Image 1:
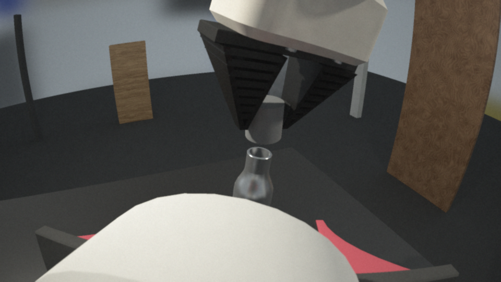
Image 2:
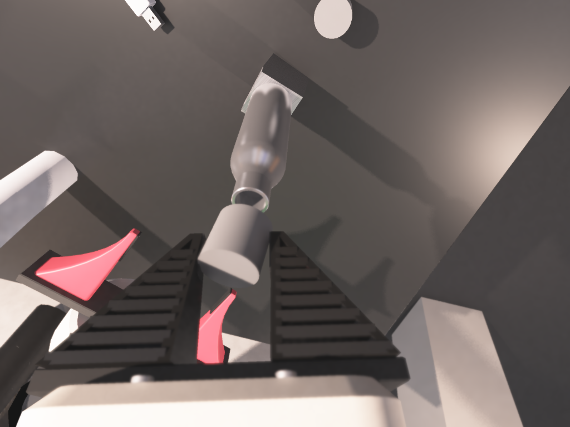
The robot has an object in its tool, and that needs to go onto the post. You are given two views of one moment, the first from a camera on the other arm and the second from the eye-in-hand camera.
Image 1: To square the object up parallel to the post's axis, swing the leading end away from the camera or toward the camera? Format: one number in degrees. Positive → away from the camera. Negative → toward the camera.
-5
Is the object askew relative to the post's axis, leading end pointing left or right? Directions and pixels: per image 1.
right
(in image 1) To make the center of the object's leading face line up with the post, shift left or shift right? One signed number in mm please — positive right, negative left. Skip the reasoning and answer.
0
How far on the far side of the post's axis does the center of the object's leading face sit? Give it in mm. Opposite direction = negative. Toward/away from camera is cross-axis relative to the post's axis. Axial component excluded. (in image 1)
-1
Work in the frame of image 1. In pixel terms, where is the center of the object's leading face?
[263, 135]
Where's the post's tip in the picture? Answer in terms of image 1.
[259, 152]
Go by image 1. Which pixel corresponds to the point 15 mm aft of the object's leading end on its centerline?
[264, 113]
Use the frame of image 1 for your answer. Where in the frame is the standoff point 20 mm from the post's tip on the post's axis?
[264, 123]
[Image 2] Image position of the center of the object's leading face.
[245, 224]
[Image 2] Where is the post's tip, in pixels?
[250, 202]
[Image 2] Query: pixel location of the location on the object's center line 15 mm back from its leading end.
[234, 252]
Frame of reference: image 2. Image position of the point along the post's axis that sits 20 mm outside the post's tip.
[242, 237]
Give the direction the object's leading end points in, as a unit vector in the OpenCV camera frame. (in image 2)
[0.19, -0.69, 0.70]
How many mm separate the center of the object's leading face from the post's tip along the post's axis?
12 mm
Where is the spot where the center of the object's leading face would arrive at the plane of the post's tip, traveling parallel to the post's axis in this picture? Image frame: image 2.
[250, 203]
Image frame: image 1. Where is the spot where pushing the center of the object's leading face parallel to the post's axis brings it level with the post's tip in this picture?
[260, 153]
